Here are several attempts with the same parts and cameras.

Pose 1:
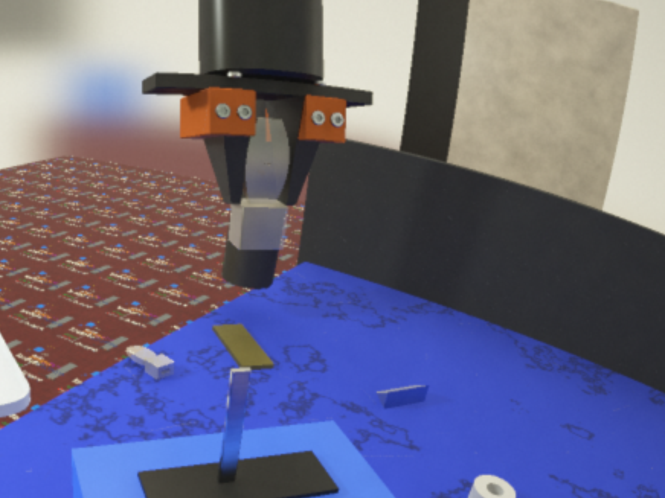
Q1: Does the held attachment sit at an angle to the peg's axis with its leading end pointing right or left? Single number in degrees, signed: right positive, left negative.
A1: 0
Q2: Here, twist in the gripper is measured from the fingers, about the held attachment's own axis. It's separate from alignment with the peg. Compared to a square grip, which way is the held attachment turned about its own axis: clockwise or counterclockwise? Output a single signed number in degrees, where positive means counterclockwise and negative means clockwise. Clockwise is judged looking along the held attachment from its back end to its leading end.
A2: 0
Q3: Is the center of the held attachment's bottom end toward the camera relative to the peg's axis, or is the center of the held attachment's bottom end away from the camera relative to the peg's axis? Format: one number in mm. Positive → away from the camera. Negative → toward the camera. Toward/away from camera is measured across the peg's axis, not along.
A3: 0
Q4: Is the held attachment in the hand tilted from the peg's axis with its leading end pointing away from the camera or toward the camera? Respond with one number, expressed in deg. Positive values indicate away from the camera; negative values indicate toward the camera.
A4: 0

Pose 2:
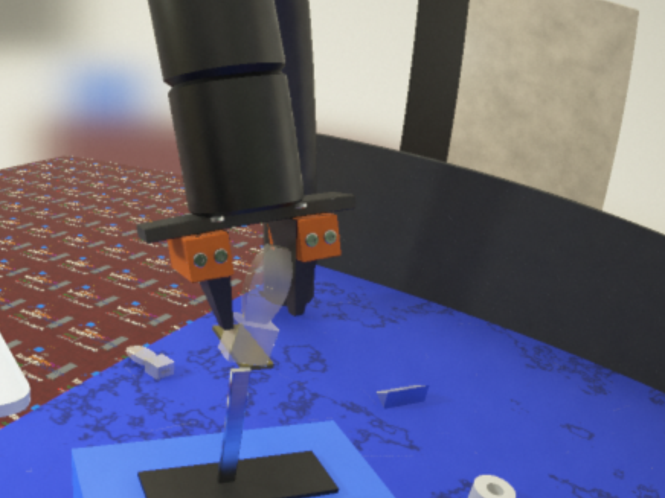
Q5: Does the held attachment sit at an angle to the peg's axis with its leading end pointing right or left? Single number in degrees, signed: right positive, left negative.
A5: -11
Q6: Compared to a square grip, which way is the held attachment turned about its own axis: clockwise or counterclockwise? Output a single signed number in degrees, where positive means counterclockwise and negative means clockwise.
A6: 0
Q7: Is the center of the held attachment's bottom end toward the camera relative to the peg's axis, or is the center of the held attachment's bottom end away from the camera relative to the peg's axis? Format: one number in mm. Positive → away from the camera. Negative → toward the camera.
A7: 0
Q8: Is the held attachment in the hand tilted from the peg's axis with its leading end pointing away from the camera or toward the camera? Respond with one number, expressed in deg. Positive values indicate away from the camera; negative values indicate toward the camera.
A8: -5

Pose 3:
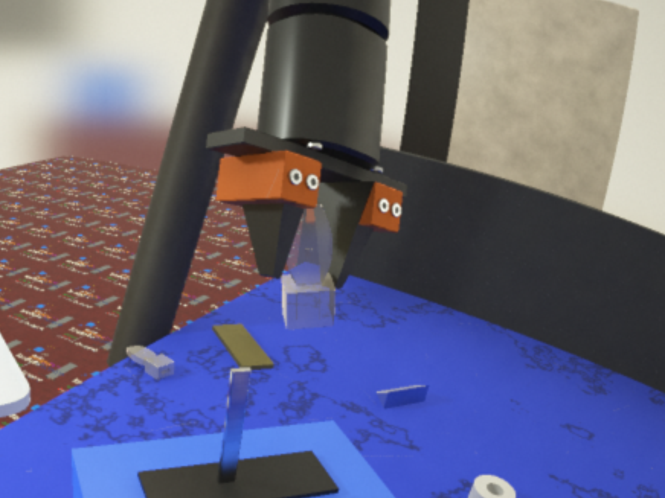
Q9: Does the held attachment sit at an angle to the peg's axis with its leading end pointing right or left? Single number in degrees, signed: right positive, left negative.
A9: +8
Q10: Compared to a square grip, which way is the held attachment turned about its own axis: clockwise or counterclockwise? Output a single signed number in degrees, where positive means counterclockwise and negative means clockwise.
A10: -28
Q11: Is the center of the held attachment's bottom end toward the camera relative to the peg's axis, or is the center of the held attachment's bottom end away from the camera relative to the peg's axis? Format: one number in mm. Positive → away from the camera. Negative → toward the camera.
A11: -9
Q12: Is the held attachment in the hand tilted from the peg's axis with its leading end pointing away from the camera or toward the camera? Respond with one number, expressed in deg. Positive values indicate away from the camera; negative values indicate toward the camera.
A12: +13

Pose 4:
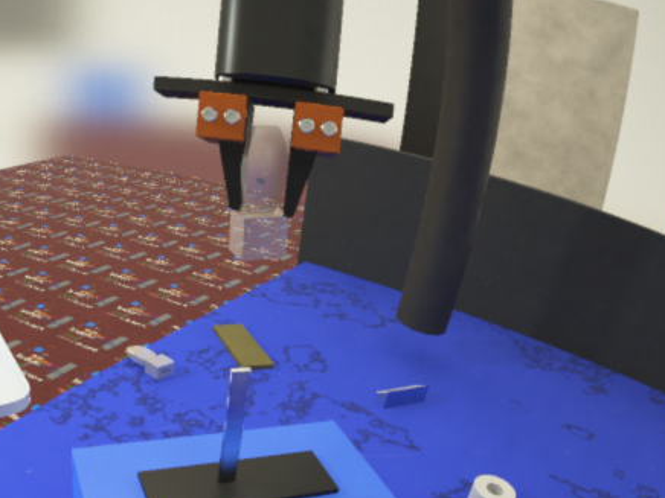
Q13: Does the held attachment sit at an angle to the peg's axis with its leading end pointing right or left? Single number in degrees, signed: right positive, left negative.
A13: +2
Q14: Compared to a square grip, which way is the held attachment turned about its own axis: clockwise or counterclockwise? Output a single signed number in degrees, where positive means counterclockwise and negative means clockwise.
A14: +31
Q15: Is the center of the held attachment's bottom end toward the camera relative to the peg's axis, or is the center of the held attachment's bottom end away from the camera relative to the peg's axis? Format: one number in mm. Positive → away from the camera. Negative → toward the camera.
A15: -4
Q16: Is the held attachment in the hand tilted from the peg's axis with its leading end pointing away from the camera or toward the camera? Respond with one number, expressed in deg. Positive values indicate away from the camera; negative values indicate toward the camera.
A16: +4

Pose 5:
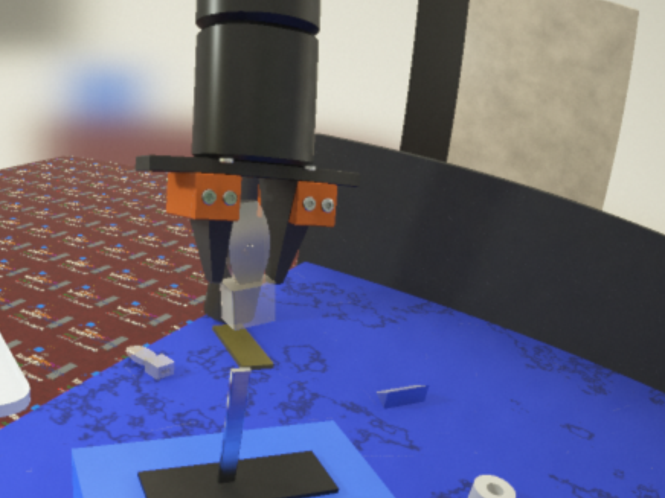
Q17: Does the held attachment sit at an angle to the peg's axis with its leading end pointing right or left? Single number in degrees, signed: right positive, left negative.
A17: +8
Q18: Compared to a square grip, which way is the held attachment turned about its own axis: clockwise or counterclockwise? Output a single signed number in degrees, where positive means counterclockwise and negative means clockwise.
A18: +3
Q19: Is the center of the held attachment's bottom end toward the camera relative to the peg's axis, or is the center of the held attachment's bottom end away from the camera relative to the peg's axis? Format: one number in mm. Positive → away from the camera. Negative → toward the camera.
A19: -2
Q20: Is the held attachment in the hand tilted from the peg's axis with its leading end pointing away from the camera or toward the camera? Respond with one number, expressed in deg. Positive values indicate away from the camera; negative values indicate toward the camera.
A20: +3

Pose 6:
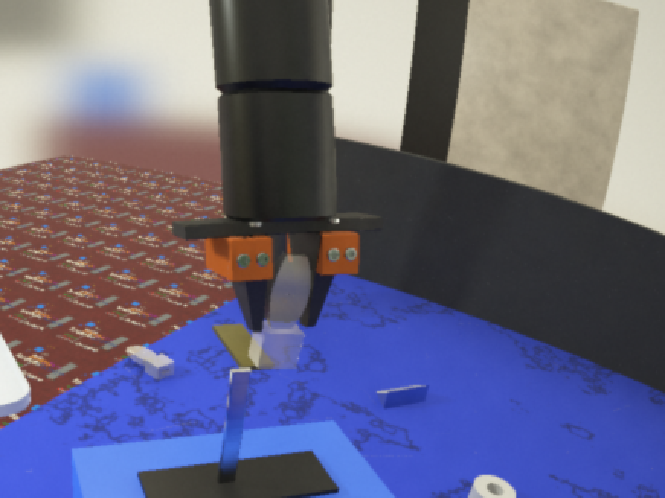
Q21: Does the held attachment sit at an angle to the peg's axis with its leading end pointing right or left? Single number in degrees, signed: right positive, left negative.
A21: -4
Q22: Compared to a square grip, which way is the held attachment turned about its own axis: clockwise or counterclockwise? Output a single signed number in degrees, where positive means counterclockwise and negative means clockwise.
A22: 0
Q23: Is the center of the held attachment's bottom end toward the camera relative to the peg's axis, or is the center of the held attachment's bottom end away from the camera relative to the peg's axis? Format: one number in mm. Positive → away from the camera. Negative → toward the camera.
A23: +10
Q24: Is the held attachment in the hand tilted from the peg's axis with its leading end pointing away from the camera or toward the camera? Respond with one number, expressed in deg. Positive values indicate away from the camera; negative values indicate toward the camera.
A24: -2

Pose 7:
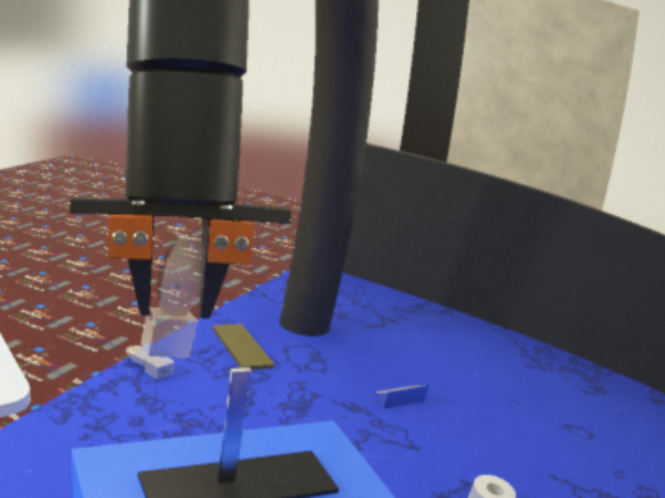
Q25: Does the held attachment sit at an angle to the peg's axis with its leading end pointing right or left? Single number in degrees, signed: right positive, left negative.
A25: -7
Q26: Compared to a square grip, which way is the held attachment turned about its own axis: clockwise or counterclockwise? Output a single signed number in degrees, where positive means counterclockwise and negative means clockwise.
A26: +15
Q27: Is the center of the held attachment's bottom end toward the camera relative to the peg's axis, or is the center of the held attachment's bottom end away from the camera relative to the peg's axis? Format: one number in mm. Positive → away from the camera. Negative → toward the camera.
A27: +1
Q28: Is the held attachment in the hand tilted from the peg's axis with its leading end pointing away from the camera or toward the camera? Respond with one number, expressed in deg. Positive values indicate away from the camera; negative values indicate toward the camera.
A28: -6

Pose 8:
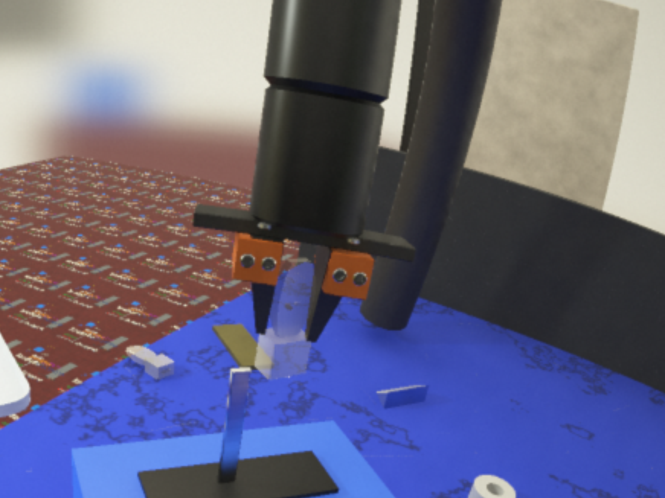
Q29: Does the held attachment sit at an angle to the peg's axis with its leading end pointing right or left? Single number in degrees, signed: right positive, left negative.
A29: -1
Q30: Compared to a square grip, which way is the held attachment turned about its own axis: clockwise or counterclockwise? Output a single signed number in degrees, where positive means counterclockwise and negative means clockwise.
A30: +30
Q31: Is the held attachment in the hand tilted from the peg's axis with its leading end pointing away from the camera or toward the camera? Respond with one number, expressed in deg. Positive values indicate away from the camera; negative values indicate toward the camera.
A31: +2
